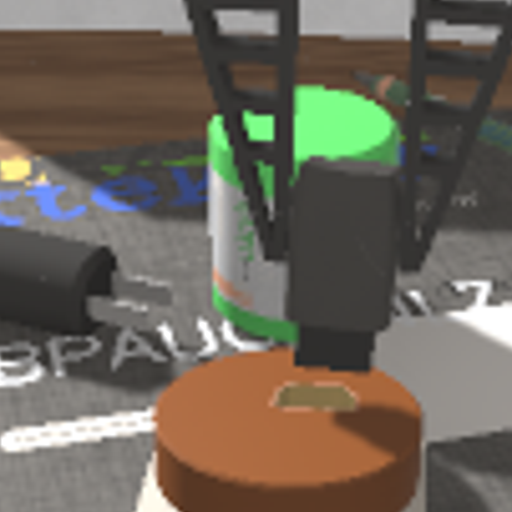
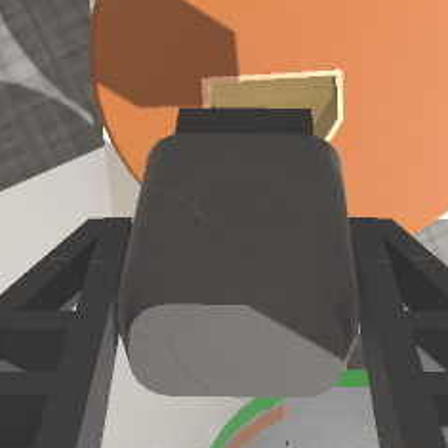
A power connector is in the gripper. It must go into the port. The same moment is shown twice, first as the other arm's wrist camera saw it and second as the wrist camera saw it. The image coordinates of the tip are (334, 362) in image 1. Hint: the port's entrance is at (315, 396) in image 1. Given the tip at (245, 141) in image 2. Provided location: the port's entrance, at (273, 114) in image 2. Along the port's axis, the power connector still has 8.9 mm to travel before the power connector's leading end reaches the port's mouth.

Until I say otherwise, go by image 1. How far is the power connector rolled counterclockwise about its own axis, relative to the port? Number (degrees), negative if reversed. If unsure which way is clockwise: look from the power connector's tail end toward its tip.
-4
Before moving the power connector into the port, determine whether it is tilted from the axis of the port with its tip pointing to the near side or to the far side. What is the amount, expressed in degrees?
Near side, 5°
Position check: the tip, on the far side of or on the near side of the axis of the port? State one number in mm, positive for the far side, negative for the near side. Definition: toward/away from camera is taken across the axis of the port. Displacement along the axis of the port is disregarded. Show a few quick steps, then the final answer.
Image 1: tip at (334, 362), port at (315, 396)
Image 2: tip at (245, 141), port at (273, 114)
Let g be the gap along the axis, d the offset away from image 1's camera, and s the offset to the right in image 1
s ≈ 3.9 mm
In image 1 it looks 7.8 mm out along the axis: 0.86 g + 0.5 d = 7.8
In image 2 it looks 3.1 mm out along the axis: 0.32 g + 0.95 d + 0.01 s = 3.1
Solving: g = 8.9 mm, d = 0.2 mm
Final answer: 0.2
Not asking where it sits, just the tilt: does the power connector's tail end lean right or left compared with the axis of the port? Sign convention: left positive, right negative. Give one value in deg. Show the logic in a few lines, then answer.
Tip at (334, 362)
30 mm back along its center line: (344, 235)
If it were straight, that would be at (340, 239)
The difference has a component of 4.0 px right
At about 4.7 px/mm, that's 4.0 / 4.7 = 0.9 mm
Its tail end leans asin(0.9 / 30) = 2° that way, so its tip points left
Final answer: -2
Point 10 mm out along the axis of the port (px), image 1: (316, 357)
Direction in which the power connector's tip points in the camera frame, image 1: [-0.06, 0.92, 0.38]
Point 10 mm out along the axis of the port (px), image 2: (275, 139)
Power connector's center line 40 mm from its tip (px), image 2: (238, 317)
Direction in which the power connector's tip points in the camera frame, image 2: [0.02, -0.41, 0.91]
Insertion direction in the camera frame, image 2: [0.00, -0.32, 0.95]
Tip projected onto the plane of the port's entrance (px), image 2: (245, 119)
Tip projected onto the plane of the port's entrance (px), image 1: (333, 396)
